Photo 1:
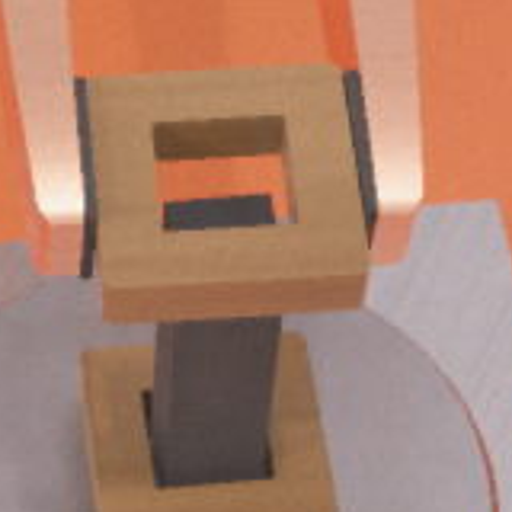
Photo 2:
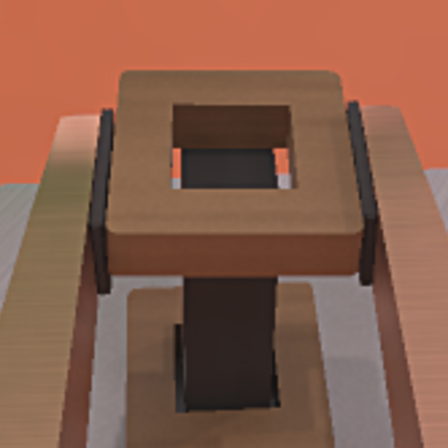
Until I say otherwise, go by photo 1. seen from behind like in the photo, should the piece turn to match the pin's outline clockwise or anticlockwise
anticlockwise
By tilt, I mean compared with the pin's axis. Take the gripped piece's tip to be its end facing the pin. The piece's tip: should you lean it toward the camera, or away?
toward
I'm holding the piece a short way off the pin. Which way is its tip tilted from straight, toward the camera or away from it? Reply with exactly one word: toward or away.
away
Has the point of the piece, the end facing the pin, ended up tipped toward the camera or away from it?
Away from it
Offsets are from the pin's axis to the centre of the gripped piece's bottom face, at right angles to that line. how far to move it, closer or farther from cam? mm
closer, 2.8 mm
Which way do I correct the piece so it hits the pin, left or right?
right
